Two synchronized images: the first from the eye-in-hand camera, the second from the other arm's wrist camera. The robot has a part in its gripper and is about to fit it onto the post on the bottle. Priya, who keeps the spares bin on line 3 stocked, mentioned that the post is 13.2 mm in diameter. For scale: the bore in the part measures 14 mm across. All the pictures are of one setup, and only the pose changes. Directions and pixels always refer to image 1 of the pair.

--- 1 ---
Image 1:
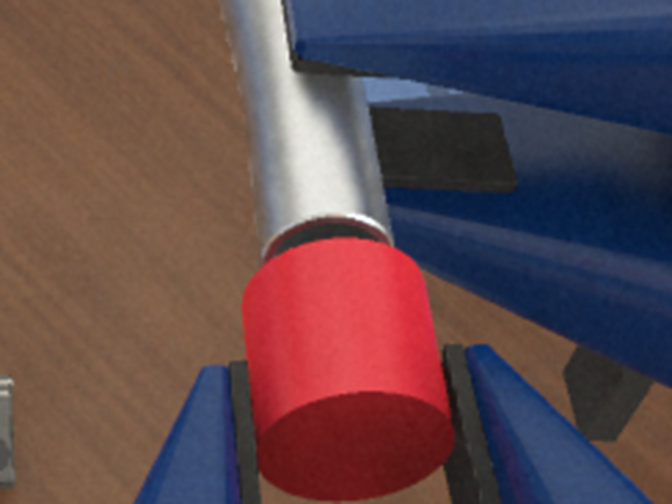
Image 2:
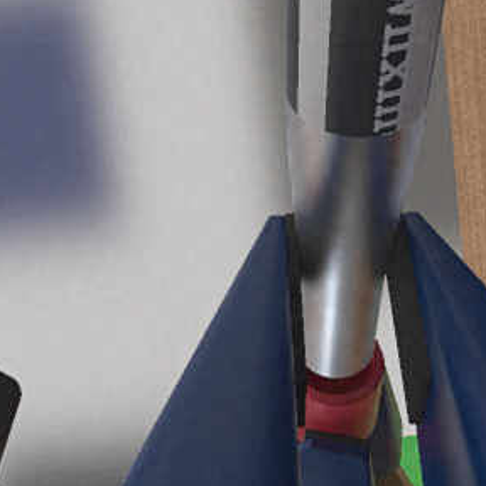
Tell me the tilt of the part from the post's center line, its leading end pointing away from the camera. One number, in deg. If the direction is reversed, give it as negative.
0
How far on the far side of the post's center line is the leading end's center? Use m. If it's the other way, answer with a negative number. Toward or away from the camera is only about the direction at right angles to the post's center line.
0.0001
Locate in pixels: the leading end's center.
[332, 298]
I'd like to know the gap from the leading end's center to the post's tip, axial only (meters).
0.0046 m

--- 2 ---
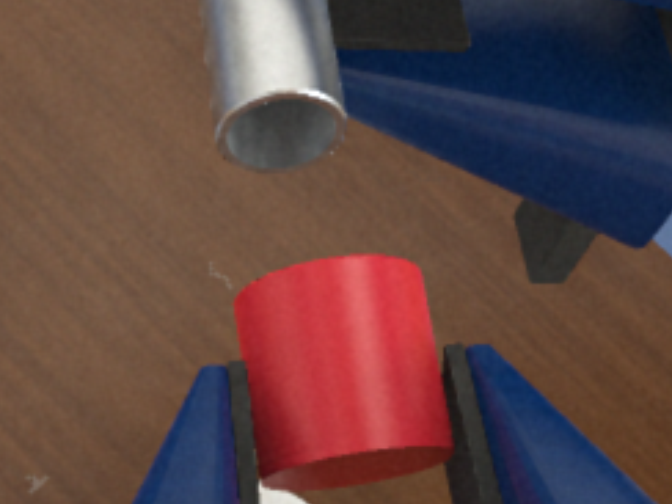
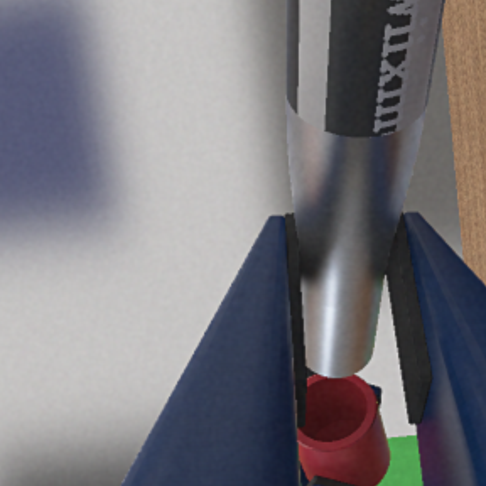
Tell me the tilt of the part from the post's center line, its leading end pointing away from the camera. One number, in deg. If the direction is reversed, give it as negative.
-14
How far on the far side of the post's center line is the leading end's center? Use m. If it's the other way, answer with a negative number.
0.0004
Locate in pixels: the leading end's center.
[326, 287]
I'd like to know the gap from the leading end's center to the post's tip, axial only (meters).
0.0180 m

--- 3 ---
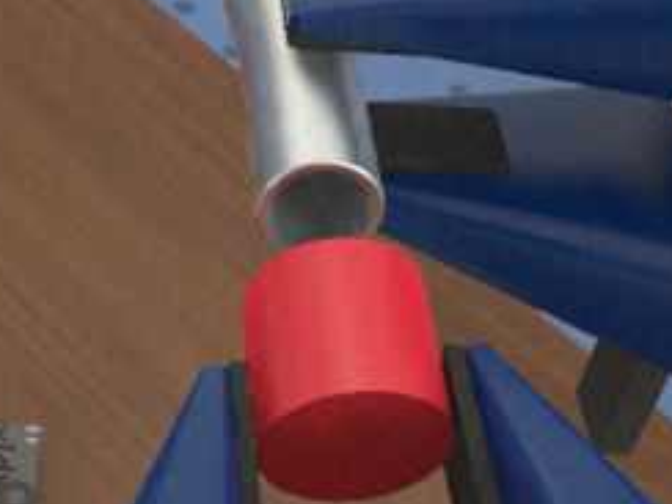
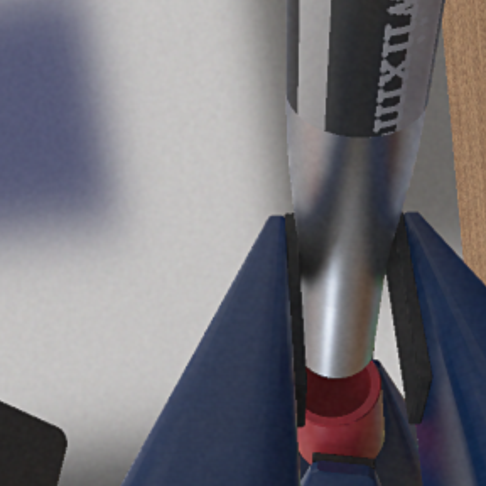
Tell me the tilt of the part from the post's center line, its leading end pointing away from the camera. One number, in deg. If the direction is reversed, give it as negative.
-7
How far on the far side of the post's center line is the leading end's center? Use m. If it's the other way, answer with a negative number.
0.0002
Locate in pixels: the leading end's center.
[332, 298]
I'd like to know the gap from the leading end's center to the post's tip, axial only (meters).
0.0125 m

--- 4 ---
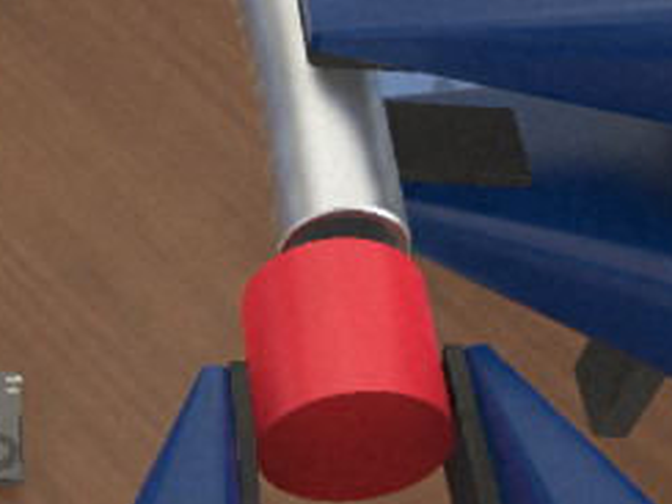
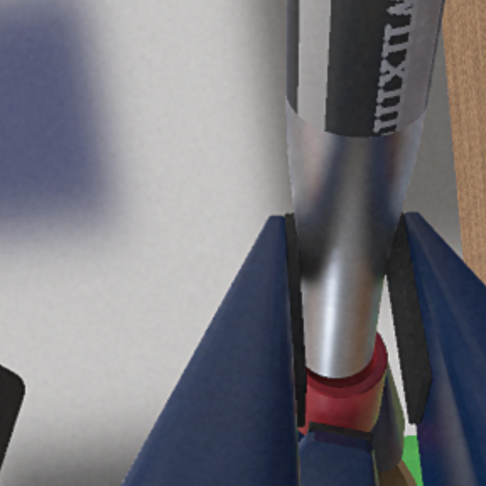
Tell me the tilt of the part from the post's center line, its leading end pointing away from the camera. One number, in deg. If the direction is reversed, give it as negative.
0
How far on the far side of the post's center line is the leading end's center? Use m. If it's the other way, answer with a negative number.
0.0004
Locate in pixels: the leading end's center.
[332, 298]
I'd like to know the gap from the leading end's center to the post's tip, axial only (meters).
0.0049 m
